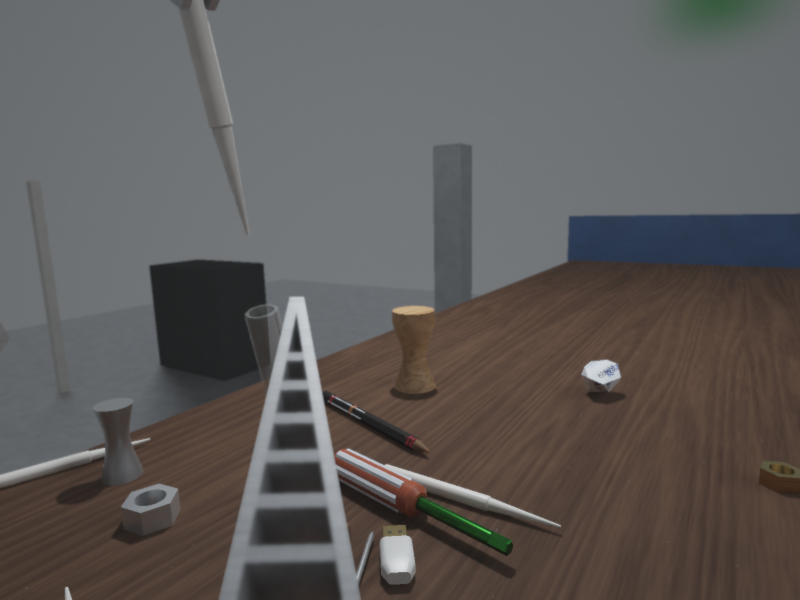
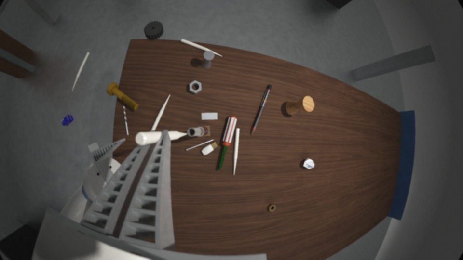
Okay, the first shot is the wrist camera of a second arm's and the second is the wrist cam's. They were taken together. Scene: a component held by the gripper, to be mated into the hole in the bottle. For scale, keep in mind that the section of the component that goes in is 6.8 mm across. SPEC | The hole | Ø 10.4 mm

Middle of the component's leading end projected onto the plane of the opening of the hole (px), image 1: (266, 310)

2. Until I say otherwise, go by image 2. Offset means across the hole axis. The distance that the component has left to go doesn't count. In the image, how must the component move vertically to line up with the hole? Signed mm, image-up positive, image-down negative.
+1.9 mm

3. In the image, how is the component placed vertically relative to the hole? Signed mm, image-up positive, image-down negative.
-1.9 mm
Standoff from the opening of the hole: 31.7 mm
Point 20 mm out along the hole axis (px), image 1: (249, 264)
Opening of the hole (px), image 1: (261, 311)
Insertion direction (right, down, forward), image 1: [0.13, 0.90, 0.41]
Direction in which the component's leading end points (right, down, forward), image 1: [0.13, 0.90, 0.41]
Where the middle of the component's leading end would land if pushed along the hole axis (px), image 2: (192, 133)
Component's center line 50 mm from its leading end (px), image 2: (172, 135)
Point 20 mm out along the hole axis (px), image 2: (187, 132)
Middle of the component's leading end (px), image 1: (248, 234)
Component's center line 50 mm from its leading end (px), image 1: (212, 92)
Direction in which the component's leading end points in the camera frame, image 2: [-0.01, -0.01, 1.00]
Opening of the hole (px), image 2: (191, 132)
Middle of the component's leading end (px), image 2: (186, 134)

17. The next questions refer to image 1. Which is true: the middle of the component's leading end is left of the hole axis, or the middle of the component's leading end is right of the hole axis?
Right

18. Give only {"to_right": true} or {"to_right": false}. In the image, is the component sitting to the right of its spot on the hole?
{"to_right": true}
